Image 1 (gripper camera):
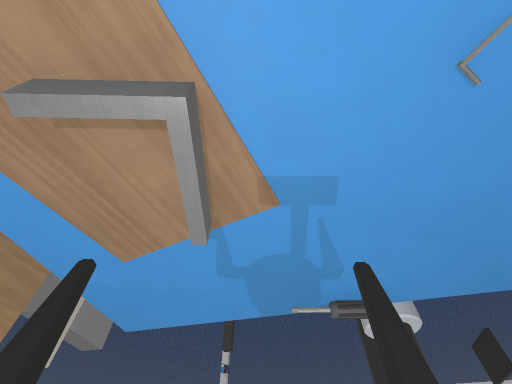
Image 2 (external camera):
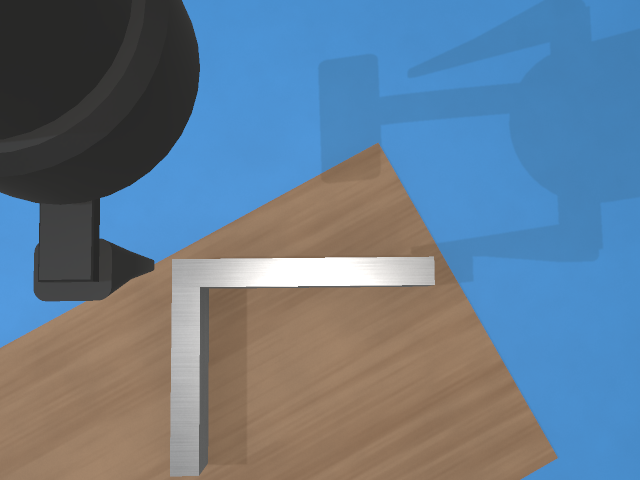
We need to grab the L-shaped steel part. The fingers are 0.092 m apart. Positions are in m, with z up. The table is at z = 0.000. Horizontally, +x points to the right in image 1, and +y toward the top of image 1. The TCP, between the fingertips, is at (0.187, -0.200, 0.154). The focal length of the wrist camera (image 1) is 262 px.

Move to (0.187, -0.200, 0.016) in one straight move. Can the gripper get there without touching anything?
No

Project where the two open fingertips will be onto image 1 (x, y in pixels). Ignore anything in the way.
(181, 110) and (302, 112)

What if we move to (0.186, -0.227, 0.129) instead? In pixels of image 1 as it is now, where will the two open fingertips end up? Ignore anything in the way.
(138, 252) and (324, 255)

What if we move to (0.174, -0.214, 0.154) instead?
(73, 284) and (310, 286)

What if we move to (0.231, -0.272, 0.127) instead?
(235, 297) and (386, 298)

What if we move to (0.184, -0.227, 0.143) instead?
(123, 276) and (324, 278)
